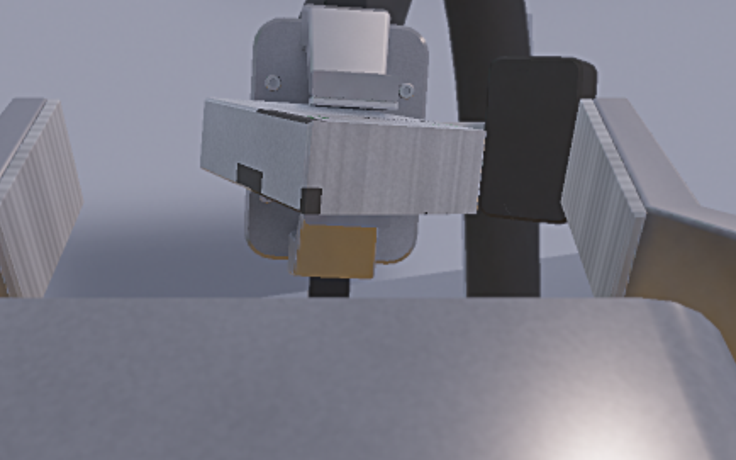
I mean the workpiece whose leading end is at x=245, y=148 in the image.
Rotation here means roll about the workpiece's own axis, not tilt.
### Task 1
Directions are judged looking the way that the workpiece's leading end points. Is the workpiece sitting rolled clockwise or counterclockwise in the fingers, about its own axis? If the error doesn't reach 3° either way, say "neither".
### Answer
counterclockwise
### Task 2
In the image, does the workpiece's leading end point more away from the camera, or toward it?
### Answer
toward
